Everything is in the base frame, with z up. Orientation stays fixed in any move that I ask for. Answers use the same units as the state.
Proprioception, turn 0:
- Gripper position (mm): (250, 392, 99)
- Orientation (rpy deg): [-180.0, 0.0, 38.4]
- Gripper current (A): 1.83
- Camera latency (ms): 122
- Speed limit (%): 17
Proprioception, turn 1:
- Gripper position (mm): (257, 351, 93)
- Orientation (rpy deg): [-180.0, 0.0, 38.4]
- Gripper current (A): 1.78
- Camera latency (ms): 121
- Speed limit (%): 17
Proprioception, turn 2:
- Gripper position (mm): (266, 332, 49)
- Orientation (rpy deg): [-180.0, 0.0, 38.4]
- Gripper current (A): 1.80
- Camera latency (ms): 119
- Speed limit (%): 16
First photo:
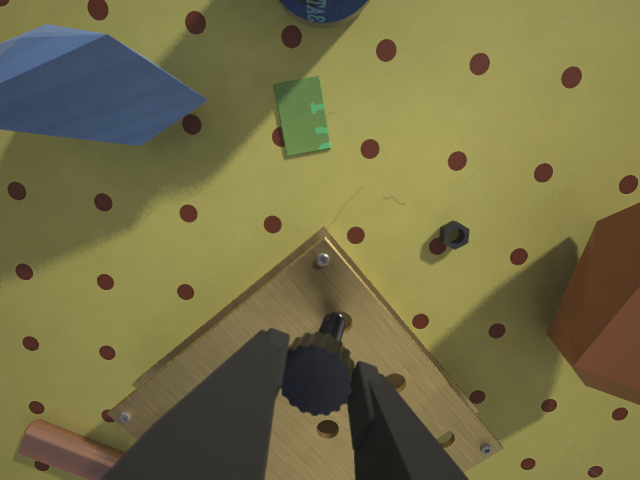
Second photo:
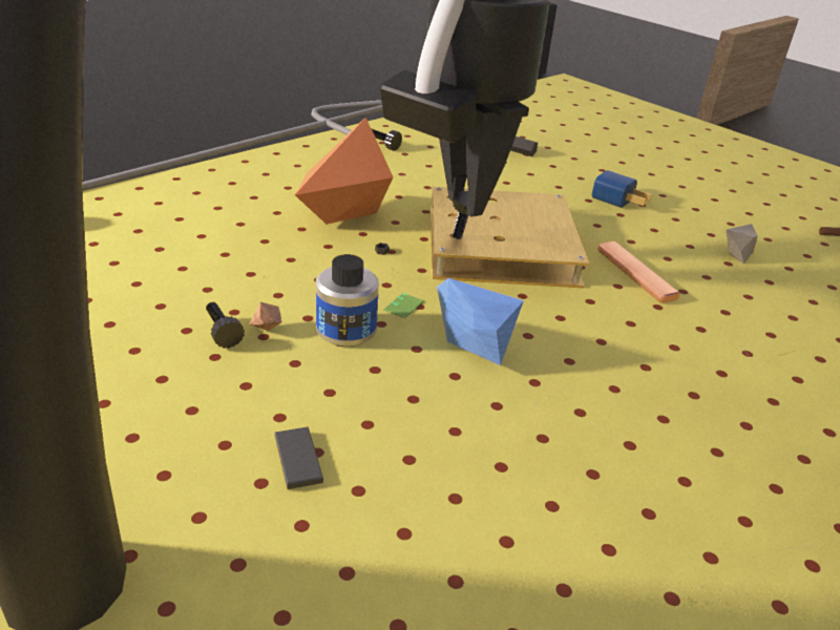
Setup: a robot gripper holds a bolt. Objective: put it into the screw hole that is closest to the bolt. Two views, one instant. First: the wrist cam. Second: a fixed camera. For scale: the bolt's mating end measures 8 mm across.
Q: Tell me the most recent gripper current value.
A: 1.80 A
